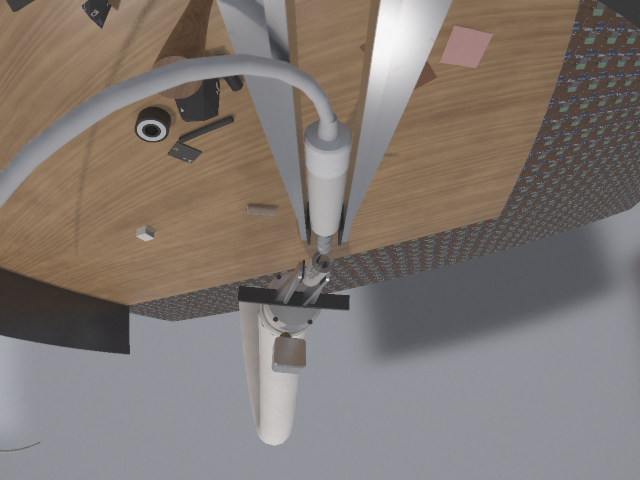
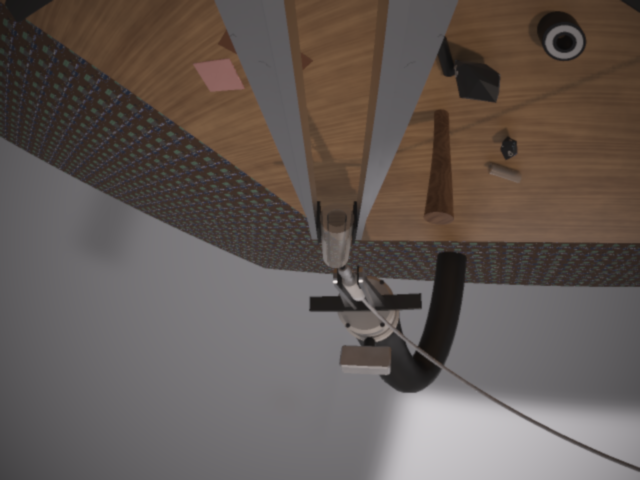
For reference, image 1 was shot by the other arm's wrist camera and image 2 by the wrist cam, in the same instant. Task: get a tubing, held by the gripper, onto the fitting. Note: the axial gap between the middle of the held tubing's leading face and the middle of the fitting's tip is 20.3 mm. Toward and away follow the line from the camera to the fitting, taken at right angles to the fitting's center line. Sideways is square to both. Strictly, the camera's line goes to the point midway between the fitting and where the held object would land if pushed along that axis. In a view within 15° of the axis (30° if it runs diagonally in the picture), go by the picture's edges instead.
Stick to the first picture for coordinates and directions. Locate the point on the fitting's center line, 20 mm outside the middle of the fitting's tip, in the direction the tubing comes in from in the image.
(323, 261)
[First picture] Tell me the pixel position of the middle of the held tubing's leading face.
(323, 261)
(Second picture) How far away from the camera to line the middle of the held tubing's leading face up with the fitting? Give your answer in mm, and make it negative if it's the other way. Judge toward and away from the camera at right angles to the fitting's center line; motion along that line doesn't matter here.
0.1
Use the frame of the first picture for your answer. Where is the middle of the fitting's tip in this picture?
(323, 248)
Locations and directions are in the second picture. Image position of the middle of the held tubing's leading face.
(335, 256)
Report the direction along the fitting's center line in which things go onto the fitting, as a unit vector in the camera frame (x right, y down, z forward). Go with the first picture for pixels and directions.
[0.00, -0.37, -0.93]
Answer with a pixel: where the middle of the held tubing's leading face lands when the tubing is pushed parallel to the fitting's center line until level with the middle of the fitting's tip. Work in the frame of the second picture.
(342, 266)
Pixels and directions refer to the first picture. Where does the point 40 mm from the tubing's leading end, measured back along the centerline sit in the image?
(311, 276)
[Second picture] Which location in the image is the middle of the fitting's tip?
(342, 266)
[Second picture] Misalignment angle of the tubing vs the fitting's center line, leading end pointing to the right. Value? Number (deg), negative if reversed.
-11
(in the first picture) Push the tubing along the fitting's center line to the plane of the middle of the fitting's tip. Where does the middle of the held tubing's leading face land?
(323, 248)
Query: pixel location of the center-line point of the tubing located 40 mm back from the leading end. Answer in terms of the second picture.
(336, 220)
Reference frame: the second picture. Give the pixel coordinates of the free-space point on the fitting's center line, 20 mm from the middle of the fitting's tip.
(335, 256)
